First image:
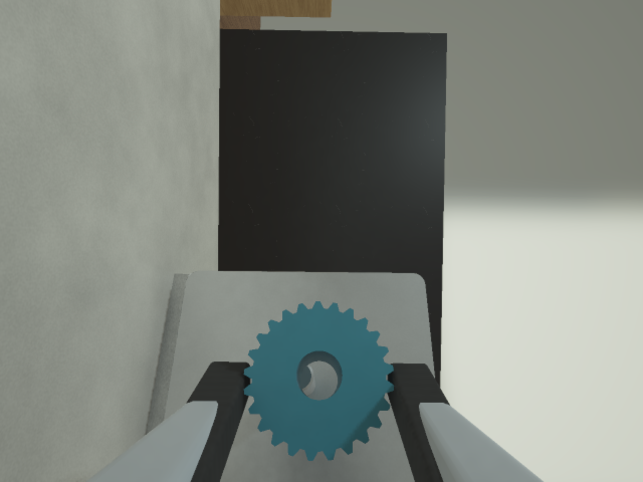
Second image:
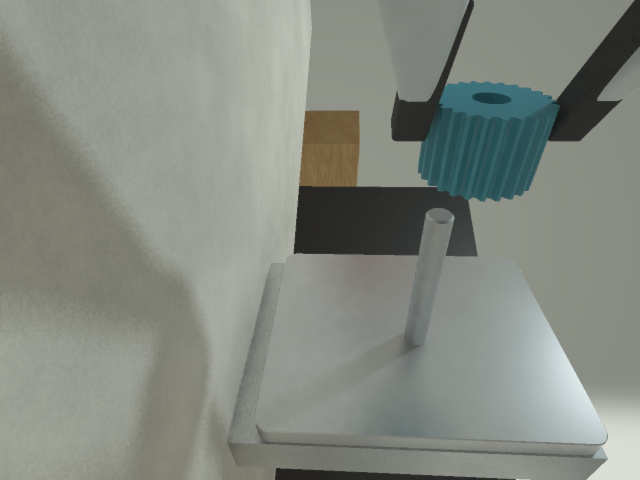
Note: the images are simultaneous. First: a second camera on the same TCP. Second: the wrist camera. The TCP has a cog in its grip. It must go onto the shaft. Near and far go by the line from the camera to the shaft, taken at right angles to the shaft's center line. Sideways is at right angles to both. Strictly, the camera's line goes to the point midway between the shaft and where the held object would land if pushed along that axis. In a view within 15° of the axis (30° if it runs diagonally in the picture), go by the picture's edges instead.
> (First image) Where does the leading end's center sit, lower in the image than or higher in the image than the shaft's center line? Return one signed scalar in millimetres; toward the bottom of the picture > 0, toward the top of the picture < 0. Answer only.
2

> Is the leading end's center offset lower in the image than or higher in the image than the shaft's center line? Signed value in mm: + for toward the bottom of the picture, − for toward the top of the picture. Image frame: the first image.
2

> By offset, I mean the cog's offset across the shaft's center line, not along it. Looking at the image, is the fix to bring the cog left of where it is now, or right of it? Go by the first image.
The fix is to bring it left.

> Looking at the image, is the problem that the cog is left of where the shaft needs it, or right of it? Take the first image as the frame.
It's right of it.

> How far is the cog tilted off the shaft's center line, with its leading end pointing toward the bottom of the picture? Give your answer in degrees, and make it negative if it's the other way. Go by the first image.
0
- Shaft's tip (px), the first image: (298, 375)
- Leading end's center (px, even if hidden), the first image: (319, 380)
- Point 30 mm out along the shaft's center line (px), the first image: (292, 367)
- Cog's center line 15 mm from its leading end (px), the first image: (319, 376)
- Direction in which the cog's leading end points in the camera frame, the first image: [-0.02, 0.40, 0.92]
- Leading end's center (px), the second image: (472, 173)
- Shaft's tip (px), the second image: (440, 214)
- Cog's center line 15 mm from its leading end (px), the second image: (485, 122)
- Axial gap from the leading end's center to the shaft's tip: 16 mm
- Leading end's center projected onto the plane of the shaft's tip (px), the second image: (461, 218)
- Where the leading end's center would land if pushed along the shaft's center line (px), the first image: (319, 383)
